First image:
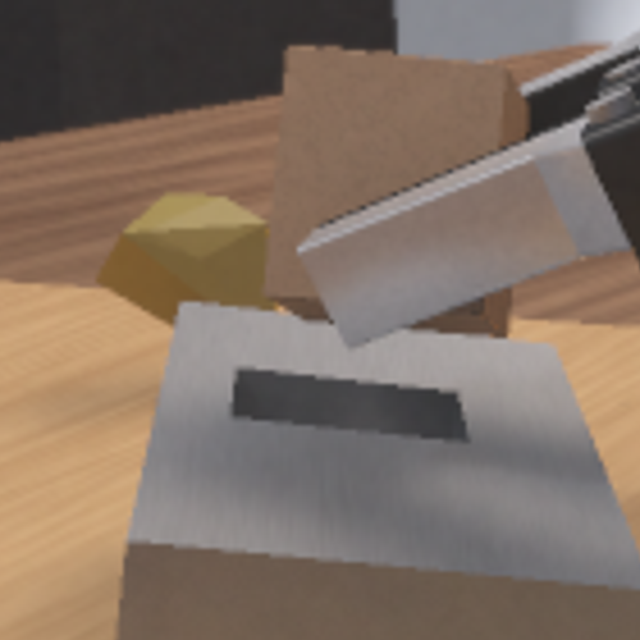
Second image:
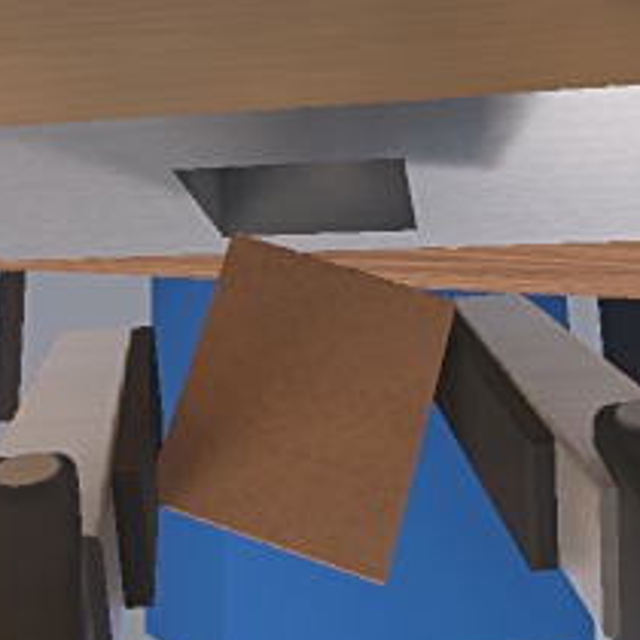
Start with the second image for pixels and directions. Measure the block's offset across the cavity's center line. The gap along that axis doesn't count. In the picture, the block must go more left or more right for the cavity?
More left
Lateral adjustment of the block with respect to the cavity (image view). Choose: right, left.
Left
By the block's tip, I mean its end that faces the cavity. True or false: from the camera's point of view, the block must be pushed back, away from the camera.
True
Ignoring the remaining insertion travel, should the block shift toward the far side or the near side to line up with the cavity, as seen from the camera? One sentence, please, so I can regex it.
It should shift toward the far side.
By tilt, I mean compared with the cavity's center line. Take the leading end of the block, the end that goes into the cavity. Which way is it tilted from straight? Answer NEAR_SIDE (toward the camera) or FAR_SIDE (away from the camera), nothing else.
NEAR_SIDE
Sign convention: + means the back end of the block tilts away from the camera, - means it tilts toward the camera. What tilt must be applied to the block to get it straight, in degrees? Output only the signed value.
-3
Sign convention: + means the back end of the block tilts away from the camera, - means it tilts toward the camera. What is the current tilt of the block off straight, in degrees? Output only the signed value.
+3
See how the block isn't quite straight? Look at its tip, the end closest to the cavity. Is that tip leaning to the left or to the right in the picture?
Right
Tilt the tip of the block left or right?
Left
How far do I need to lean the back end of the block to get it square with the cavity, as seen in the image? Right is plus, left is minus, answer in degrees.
16°
